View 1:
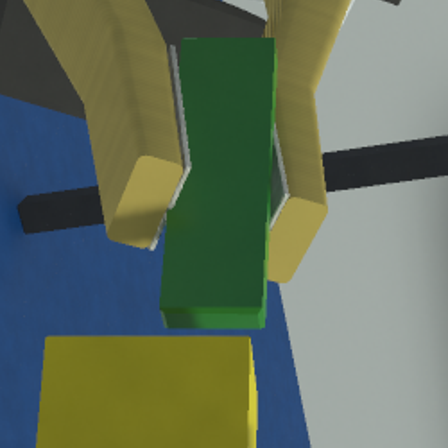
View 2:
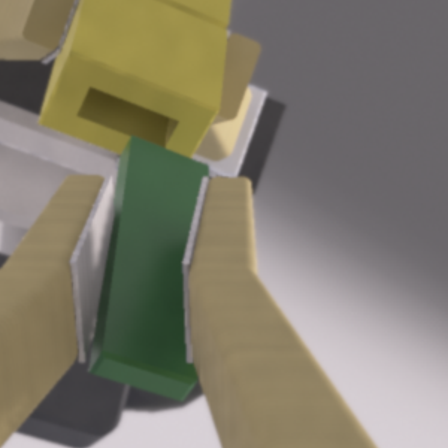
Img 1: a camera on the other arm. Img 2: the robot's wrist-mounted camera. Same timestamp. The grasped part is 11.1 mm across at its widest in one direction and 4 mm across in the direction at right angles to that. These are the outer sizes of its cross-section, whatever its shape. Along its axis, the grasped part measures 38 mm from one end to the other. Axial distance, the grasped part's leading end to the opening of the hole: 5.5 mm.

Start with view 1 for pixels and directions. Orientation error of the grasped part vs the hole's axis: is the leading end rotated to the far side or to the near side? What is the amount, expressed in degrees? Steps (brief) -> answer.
Leading end at [212, 321]
30 mm back along its center line: [226, 101]
If it were straight, that would be at [220, 93]
The difference has a component of 7.4 px to the far side
At about 5.5 px/mm, that's 7.4 / 5.5 = 1.3 mm
Its tail end leans asin(1.3 / 30) = 2° that way, so its leading end points to the near side
Final answer: 2 degrees to the near side
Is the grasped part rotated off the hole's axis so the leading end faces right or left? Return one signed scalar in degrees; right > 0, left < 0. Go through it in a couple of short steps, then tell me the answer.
Leading end at [212, 321]
30 mm back along its center line: [226, 101]
If it were straight, that would be at [220, 93]
The difference has a component of 6.5 px right
At about 8.64 px/mm, that's 6.5 / 8.64 = 0.8 mm
Its tail end leans asin(0.8 / 30) = 2° that way, so its leading end points left
Final answer: -2
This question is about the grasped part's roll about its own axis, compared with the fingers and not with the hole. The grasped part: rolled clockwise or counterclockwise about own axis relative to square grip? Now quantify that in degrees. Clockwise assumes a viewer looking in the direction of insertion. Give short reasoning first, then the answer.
Across its leading end, its midline runs from [166, 321] to [258, 321]
Square in the fingers, that would run from [168, 309] to [255, 333]
So it's rolled about 28° clockwise
Final answer: 28 degrees clockwise
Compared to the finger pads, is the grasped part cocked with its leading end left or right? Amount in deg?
2 degrees left
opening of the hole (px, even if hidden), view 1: [156, 365]
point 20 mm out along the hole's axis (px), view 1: [164, 204]
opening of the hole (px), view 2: [128, 118]
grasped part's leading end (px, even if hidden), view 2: [165, 158]
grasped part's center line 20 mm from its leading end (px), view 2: [154, 263]
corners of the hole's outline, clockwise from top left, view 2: [90, 86], [179, 121], [164, 149], [76, 115]
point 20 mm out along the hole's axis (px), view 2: [108, 221]
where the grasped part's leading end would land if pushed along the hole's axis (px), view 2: [169, 132]
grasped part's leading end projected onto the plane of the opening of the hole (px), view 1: [210, 366]
